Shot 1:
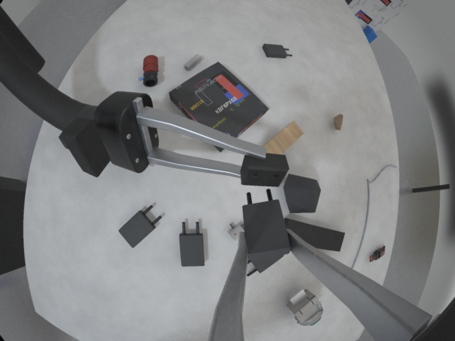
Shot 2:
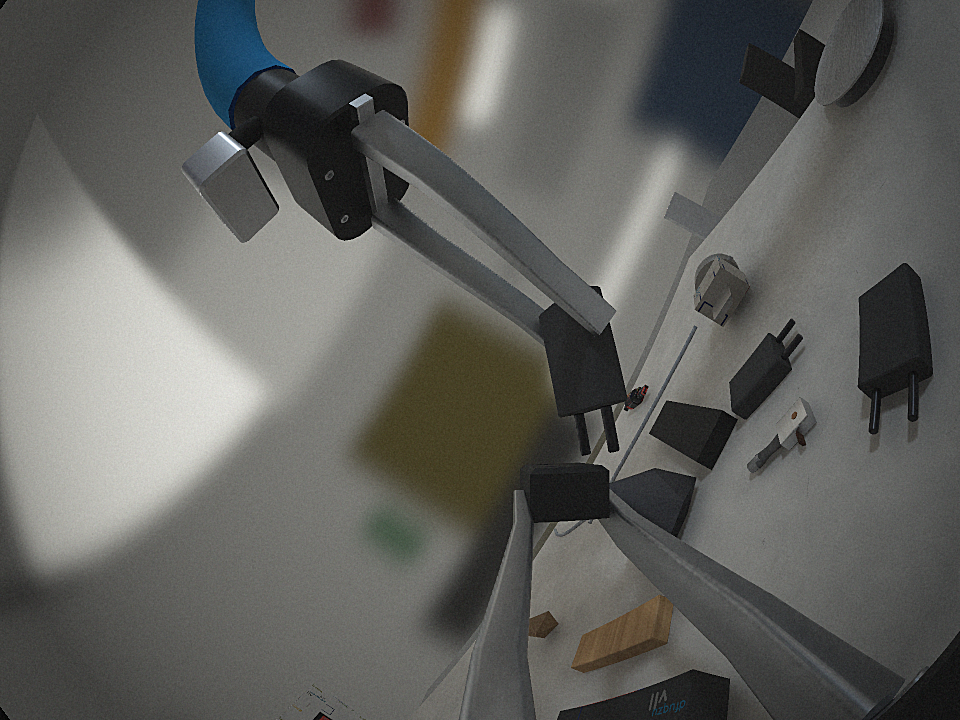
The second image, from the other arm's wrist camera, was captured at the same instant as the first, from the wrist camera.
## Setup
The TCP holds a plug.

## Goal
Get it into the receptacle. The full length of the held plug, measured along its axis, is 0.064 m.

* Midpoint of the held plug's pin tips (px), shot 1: [258, 191]
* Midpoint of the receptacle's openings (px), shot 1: [266, 175]
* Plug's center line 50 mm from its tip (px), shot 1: [266, 238]
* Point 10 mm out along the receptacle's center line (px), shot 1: [267, 185]
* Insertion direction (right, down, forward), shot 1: [-0.01, -0.77, 0.63]
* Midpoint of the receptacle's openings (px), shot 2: [548, 465]
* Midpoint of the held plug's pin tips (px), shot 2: [599, 453]
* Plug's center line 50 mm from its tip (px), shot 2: [574, 332]
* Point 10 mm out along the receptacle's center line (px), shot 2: [548, 440]
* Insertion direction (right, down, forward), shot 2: [0.00, 0.97, -0.24]
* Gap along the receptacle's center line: 3.9 mm
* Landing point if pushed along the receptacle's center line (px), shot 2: [599, 463]
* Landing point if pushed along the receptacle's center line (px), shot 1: [257, 188]

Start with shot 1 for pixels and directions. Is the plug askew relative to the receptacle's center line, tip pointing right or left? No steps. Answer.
Left

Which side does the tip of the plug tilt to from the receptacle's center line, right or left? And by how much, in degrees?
Left, 3°

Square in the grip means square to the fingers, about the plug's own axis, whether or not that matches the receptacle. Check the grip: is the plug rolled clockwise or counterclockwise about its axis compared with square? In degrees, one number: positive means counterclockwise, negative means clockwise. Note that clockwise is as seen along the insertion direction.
12

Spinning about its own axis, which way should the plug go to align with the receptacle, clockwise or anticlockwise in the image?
It should go clockwise.

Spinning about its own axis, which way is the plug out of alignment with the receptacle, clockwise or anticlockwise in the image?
It's out anticlockwise.

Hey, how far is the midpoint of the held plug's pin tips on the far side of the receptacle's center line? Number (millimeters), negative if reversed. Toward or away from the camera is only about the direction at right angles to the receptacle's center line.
17.8

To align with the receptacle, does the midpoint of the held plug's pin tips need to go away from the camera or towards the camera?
Towards

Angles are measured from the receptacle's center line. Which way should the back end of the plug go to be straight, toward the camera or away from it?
Away from the camera, by 9°.

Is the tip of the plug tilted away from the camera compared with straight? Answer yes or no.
yes

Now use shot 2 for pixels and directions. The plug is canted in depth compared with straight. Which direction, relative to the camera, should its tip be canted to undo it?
Toward the camera

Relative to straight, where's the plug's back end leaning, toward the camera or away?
It's leaning toward the camera.
